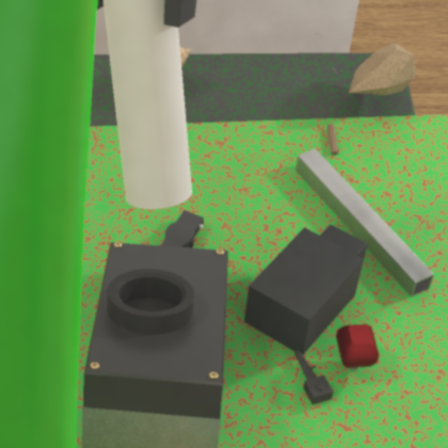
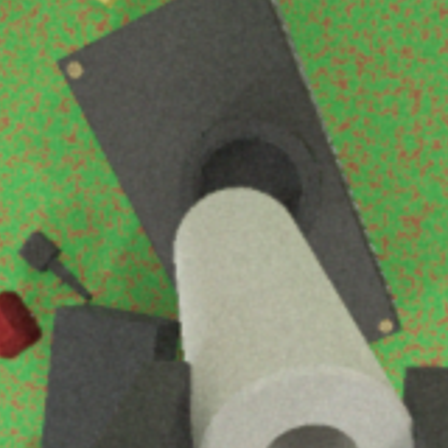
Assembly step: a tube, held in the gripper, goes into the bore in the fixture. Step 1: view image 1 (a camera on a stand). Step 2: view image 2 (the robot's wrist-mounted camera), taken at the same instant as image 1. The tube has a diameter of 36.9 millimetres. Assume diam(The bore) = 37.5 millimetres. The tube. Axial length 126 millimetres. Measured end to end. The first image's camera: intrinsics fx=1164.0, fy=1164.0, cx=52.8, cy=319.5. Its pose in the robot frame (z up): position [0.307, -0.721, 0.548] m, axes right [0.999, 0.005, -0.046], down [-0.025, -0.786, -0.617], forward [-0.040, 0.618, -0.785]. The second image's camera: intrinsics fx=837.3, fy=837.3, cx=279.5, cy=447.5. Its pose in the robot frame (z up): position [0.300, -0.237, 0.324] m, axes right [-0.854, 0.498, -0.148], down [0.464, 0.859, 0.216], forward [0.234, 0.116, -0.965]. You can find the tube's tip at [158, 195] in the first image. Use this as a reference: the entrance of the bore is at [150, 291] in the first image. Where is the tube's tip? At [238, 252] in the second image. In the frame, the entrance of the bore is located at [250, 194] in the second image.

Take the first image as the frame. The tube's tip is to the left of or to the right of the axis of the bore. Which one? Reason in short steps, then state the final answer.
Tip at [158, 195], bore at [150, 291]
Gap along the axis ≈ 62.3 mm
Pushed straight in, it lands at [153, 288]
Its miss has a component of 2.8 px to the right
Scale that way ≈ 1.7 px/mm
Offset = 2.8 / 1.7 = 1.6 mm
Answer: Right
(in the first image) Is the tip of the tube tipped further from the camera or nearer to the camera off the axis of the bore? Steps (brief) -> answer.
If it were straight, the tube would be seen about 62° from end-on
It's seen about 67° from end-on
Its tail end leans 67 - 62 = 5° further from the camera, so its tip points nearer to the camera
Answer: Nearer
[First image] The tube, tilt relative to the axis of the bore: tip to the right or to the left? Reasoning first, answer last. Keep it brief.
Tip at [158, 195]
50 mm back along its center line: [150, 109]
If it were straight, that would be at [163, 112]
The difference has a component of 13.1 px to the left
At about 1.87 px/mm, that's 13.1 / 1.87 = 7.0 mm
Its tail end leans asin(7.0 / 50) = 8° that way, so its tip points to the right
Answer: Right
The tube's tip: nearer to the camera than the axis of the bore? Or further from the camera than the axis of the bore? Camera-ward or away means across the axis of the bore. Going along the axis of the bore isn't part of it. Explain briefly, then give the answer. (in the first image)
The first image: tip at [158, 195], bore at [150, 291]
The second image: tip at [238, 252], bore at [250, 194]
Let g be the gap along the axis, d the offset away from the first image's camera, and s the offset to the right in the first image
s ≈ 1.7 mm
In the first image it looks 54.1 mm out along the axis: 0.84 g + 0.55 d = 54.1
In the second image it looks 1.2 mm across the axis (right is positive): 0.69 d - 0.73 s = 1.2
Solving: g = 62.1 mm, d = 3.5 mm
Answer: Further
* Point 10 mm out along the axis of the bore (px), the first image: [151, 277]
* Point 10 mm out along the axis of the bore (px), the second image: [248, 200]
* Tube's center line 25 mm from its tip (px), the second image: [246, 279]
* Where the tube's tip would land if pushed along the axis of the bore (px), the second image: [250, 205]
